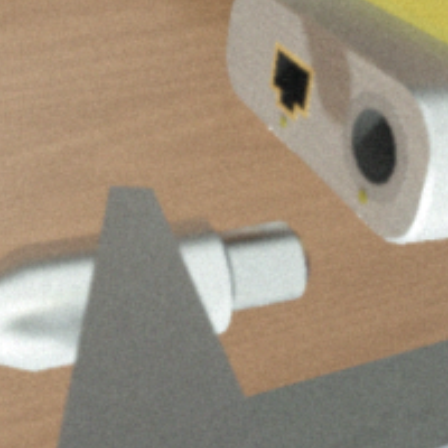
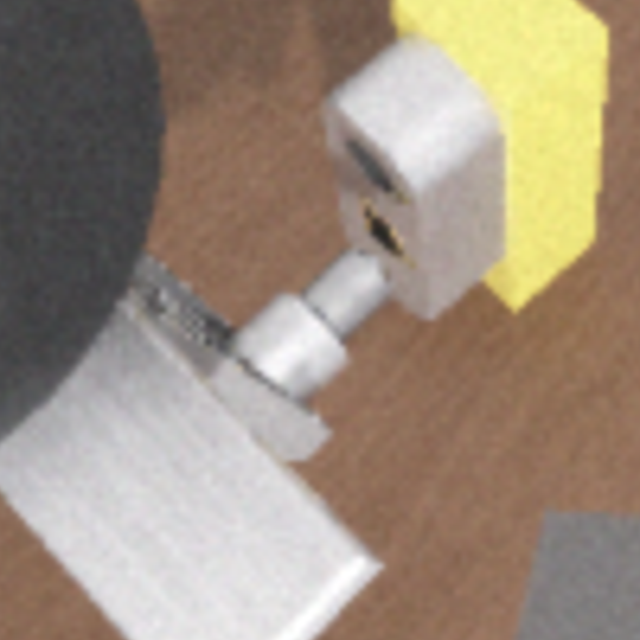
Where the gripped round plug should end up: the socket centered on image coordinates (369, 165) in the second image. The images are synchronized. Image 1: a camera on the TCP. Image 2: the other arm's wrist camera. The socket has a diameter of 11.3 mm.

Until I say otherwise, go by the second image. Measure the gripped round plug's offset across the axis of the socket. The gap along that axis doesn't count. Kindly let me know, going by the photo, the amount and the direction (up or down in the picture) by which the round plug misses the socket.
Down, 13 mm
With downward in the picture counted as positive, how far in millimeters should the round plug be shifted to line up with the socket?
-13 mm
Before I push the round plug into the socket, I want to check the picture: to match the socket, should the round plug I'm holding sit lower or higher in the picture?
higher
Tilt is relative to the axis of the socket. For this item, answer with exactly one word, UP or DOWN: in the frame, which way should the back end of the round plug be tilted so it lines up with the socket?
UP
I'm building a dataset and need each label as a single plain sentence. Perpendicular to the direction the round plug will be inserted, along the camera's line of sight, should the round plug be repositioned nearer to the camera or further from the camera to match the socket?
It should be repositioned further from the camera.
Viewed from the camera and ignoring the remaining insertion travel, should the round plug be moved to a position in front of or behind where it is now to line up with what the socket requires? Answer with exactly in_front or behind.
behind
